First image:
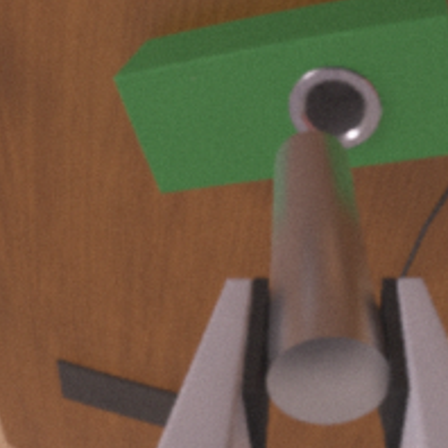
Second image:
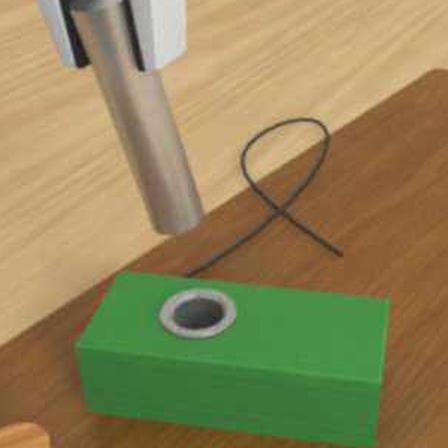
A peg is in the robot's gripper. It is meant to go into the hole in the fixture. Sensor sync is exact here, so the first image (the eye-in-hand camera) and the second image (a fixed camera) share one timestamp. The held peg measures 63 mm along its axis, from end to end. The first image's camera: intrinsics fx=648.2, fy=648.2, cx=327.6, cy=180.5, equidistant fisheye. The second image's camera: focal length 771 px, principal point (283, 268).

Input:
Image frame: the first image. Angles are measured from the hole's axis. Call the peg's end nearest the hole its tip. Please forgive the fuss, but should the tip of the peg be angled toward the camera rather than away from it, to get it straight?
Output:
Yes
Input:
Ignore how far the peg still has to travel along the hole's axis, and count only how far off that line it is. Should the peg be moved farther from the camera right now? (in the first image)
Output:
Yes
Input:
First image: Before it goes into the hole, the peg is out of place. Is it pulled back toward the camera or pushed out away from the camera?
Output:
Pulled back
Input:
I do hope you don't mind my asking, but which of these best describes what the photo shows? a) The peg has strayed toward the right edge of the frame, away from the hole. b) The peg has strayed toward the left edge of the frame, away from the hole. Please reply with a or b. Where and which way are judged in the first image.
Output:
b
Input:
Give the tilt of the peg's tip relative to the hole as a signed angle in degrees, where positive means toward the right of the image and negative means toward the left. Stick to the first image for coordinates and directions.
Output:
-7°
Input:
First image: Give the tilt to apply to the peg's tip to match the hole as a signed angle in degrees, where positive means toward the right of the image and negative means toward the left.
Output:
+7°
